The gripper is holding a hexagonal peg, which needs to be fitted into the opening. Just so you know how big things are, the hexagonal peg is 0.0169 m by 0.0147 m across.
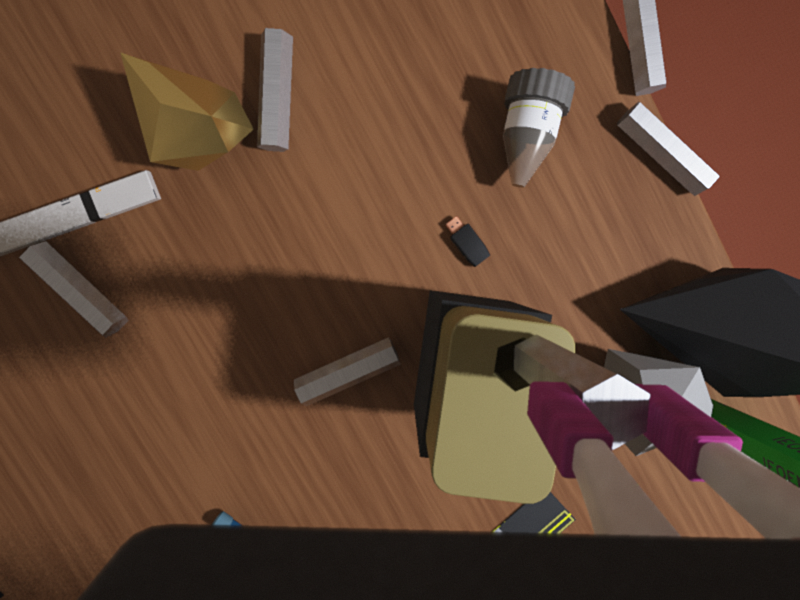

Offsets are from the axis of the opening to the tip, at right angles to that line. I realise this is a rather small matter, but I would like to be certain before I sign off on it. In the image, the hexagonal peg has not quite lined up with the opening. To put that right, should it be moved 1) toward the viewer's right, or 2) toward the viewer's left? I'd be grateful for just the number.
2

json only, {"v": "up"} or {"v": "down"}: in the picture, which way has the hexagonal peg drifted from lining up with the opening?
{"v": "up"}

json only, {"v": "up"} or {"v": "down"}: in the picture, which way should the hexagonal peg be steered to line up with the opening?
{"v": "down"}

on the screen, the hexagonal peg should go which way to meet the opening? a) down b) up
a

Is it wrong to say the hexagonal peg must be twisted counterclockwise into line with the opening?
Yes
